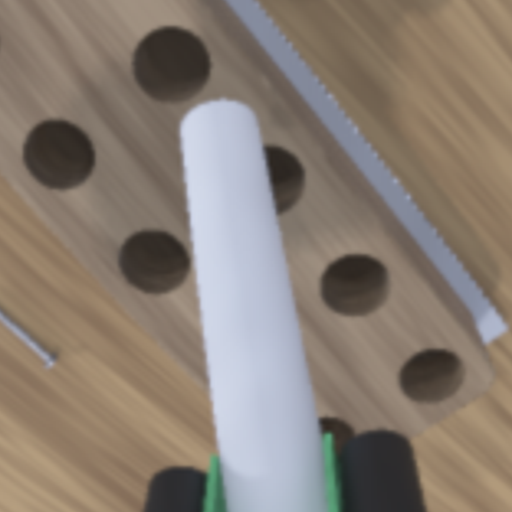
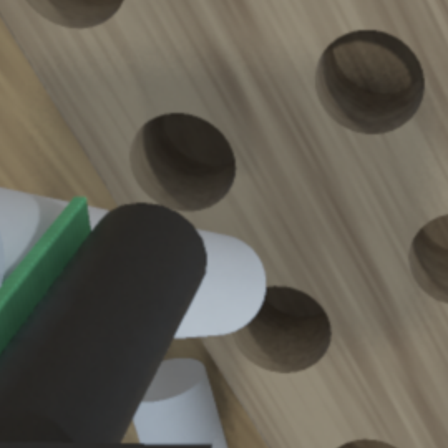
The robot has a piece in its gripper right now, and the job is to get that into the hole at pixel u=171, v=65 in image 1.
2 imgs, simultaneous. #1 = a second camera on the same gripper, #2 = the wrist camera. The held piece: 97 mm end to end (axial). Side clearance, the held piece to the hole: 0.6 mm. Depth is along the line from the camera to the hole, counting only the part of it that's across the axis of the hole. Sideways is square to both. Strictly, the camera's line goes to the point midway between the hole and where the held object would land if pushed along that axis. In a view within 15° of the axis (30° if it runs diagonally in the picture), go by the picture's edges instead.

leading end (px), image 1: [219, 128]
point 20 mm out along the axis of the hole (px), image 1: [159, 86]
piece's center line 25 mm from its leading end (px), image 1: [232, 215]
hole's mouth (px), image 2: [281, 330]
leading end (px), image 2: [216, 284]
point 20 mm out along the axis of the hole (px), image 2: [260, 390]
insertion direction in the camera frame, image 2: [0.02, -0.42, 0.91]
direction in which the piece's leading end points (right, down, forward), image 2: [0.06, 0.08, 1.00]
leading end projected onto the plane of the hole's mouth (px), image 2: [228, 258]
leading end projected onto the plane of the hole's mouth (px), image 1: [222, 116]
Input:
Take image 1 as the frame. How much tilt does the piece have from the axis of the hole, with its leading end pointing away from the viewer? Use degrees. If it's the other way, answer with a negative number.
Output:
-23
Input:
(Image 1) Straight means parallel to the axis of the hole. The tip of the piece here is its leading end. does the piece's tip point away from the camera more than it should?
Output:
no
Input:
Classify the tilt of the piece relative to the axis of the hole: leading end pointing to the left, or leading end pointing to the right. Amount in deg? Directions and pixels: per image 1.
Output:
18° left
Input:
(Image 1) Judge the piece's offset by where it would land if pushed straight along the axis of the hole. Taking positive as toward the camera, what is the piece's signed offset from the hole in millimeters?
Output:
-7 mm
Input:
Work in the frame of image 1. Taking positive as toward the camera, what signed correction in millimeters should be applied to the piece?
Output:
+7 mm
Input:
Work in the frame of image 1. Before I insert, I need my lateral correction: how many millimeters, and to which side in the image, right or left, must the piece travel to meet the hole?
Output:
15 mm, left
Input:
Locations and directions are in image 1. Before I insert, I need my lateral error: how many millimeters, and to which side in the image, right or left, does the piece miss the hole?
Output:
15 mm, right
